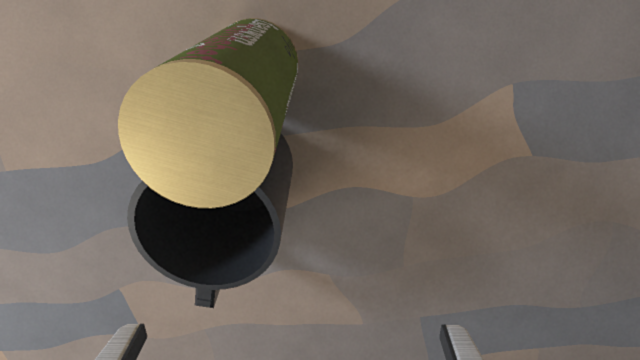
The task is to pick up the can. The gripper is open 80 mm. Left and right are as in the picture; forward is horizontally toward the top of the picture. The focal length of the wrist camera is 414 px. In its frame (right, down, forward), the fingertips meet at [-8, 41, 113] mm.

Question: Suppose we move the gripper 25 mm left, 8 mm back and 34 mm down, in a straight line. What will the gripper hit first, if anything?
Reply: Nothing
